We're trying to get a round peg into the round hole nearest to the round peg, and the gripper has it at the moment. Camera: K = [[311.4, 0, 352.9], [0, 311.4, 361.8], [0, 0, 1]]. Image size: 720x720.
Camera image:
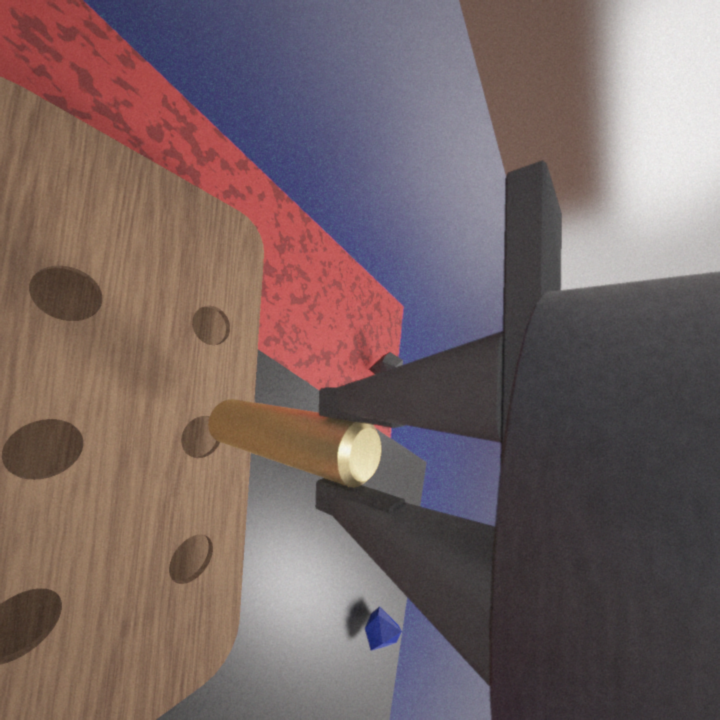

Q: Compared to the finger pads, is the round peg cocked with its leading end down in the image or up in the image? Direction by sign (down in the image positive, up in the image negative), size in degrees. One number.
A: 0

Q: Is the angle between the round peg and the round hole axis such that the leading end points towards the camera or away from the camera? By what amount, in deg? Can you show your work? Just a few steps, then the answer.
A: If it were straight, the round peg would be seen about 32° from end-on
It's seen about 30° from end-on
Its rear end leans 32 - 30 = 2° towards the camera, so its leading end points away from the camera
Answer: 2 degrees away

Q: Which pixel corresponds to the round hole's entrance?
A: [202, 436]

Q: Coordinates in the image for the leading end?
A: [227, 420]

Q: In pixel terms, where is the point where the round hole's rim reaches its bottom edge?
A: [197, 458]

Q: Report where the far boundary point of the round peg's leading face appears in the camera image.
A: [242, 422]

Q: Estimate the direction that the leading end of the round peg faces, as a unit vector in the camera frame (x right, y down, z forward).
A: [-0.77, -0.01, 0.64]

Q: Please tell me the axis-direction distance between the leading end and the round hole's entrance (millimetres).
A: 19.1

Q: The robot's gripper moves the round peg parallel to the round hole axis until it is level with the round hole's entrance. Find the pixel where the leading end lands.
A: [203, 417]
